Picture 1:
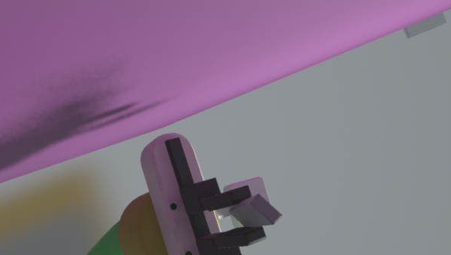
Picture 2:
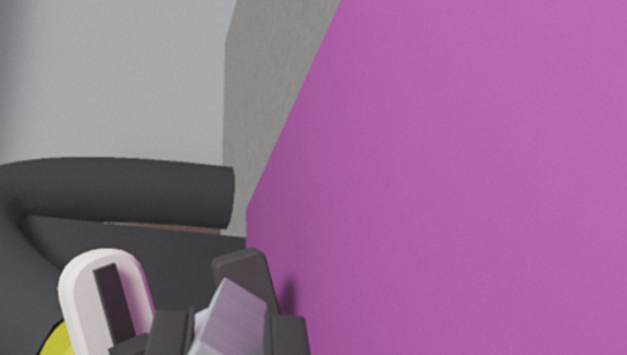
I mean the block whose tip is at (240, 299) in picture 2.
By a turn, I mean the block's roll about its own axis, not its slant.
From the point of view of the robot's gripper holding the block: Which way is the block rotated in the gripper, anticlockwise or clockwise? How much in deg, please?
28° clockwise

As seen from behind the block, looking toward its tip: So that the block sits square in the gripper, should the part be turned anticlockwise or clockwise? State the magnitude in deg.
28° anticlockwise
